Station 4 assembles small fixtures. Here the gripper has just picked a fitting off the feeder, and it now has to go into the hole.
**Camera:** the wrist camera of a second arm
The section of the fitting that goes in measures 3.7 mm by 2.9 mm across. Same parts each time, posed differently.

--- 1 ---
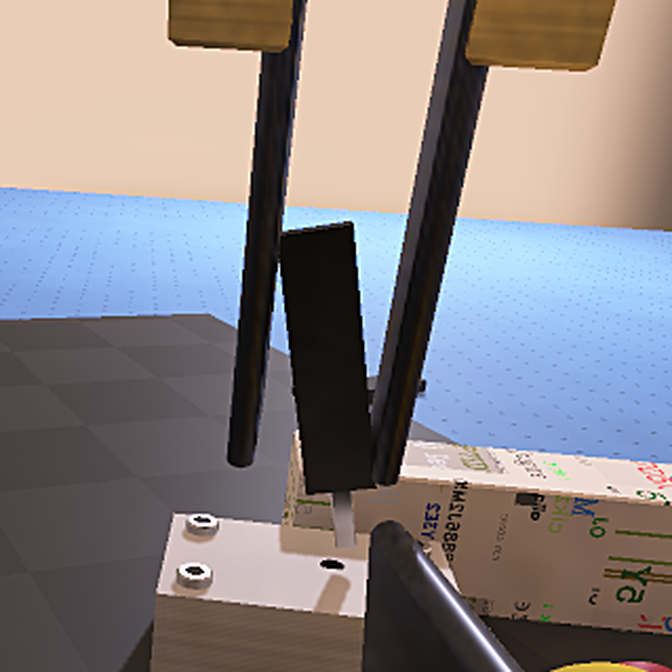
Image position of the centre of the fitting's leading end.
(346, 545)

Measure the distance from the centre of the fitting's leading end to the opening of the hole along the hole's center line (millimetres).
3.4 mm

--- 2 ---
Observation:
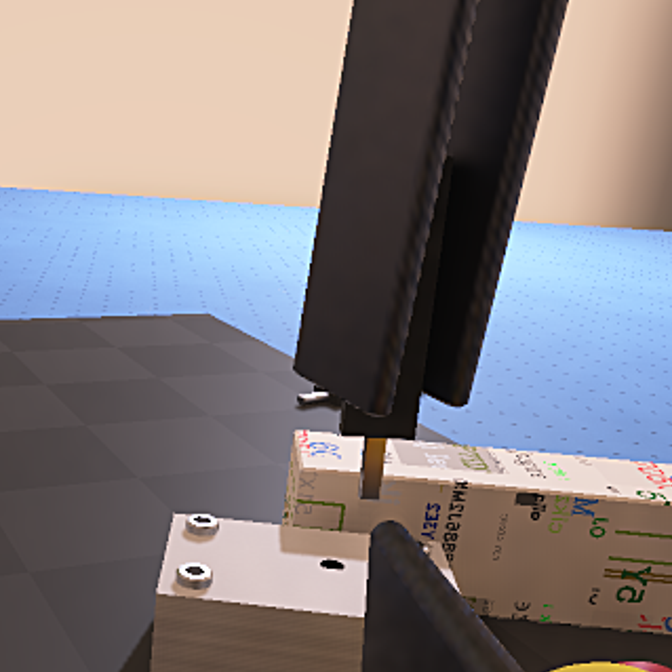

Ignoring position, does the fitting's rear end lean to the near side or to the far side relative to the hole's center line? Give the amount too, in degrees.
Far side, 1°

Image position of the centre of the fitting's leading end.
(368, 497)

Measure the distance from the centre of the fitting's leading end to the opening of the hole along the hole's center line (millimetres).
13.3 mm

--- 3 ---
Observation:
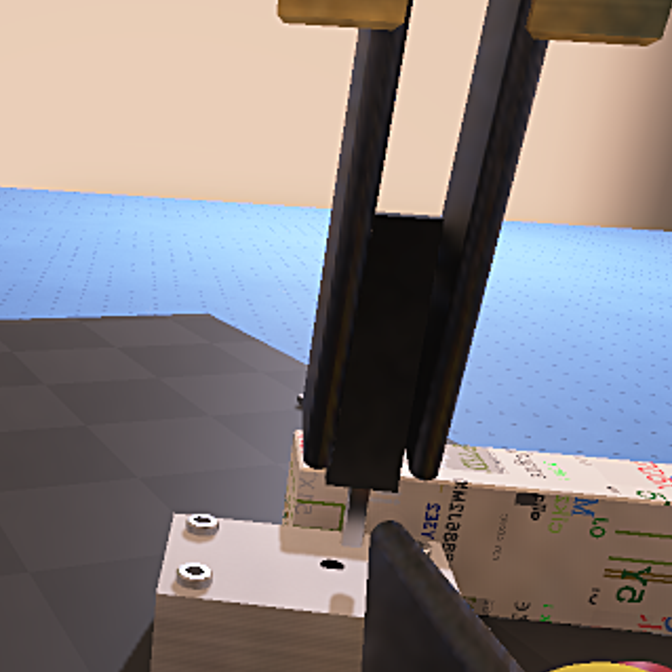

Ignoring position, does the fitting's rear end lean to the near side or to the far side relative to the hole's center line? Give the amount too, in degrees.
0°

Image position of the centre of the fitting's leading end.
(351, 544)

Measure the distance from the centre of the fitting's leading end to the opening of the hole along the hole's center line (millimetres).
5.1 mm

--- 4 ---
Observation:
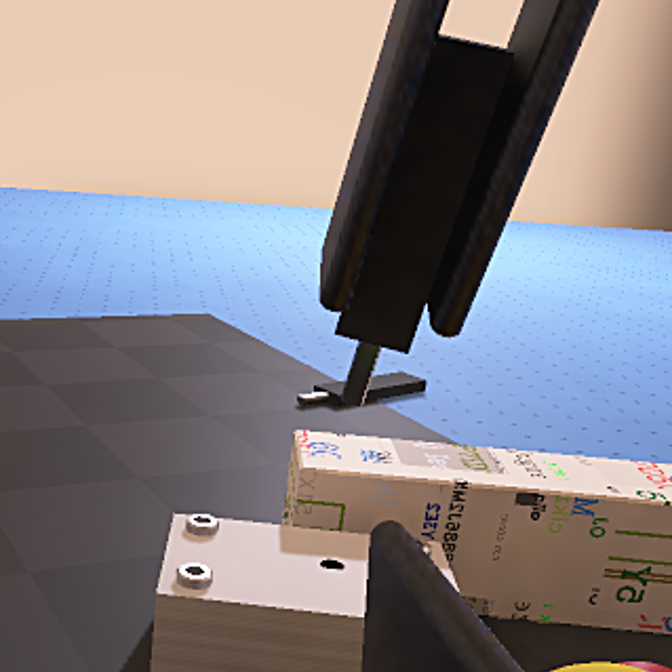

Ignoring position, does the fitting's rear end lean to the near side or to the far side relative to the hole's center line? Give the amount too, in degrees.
Near side, 8°

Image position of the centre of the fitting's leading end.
(351, 401)

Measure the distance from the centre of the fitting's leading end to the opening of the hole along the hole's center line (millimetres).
29.0 mm

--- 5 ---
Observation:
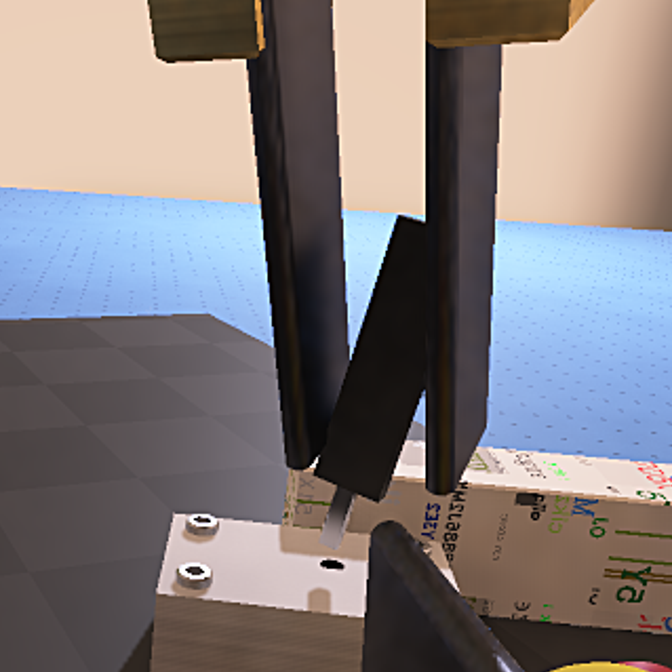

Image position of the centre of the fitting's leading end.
(328, 544)

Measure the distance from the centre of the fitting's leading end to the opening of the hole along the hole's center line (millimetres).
4.6 mm

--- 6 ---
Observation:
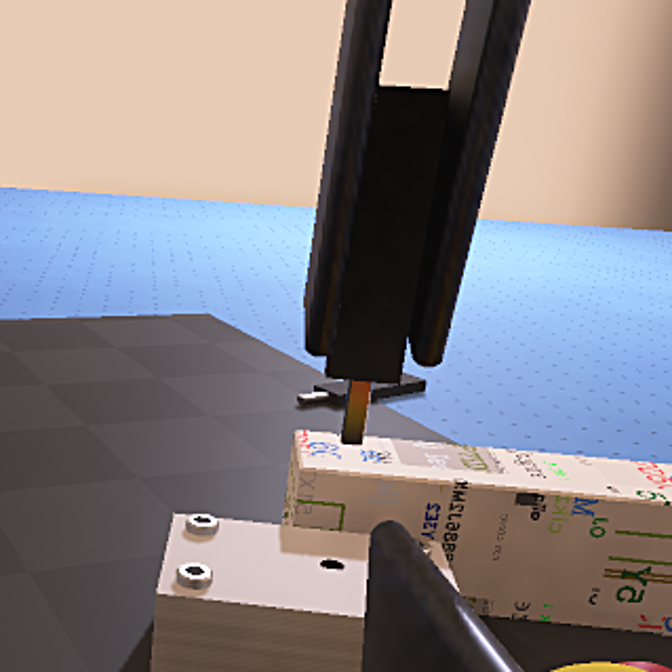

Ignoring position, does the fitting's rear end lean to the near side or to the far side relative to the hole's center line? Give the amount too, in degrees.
0°

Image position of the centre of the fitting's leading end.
(351, 442)

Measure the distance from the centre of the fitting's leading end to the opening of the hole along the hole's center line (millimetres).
22.2 mm

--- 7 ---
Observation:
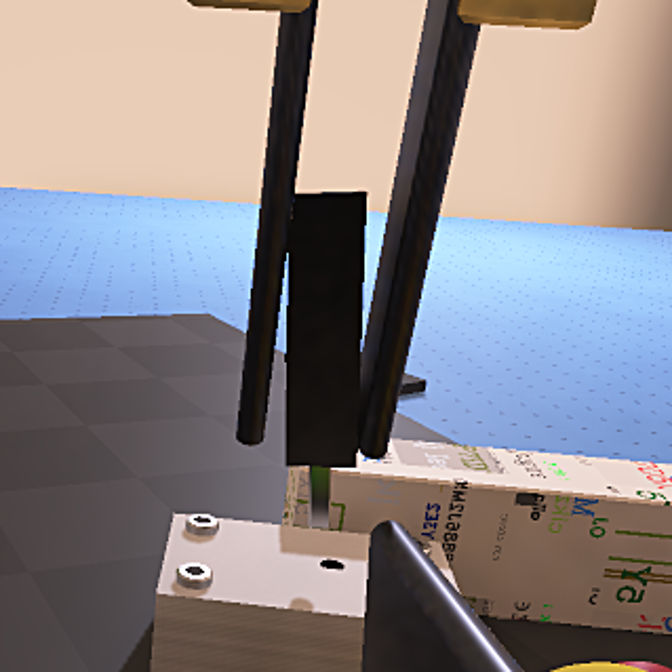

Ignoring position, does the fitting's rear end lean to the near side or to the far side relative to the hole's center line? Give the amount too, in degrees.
Far side, 3°

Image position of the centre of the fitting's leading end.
(318, 525)

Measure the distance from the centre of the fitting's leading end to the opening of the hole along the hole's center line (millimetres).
7.4 mm

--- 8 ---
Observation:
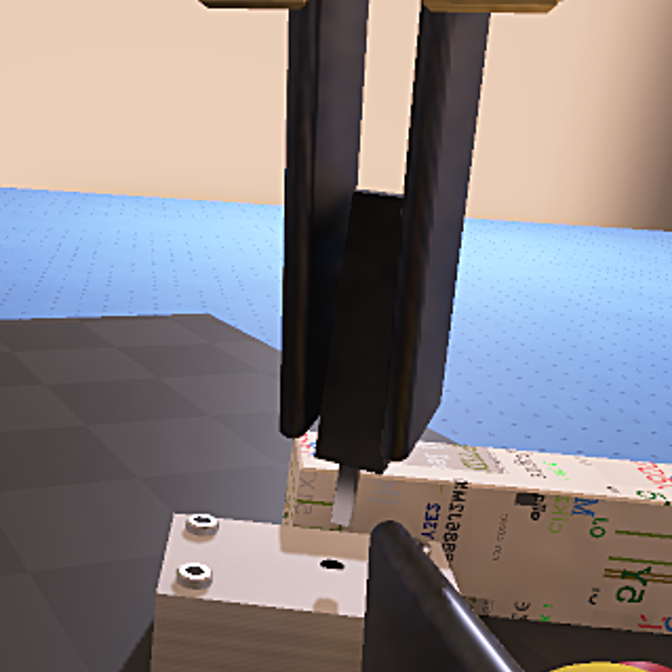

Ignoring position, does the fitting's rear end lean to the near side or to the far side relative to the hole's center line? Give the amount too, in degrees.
Near side, 1°

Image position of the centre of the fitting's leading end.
(341, 522)

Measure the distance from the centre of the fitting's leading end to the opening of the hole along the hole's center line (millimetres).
7.6 mm
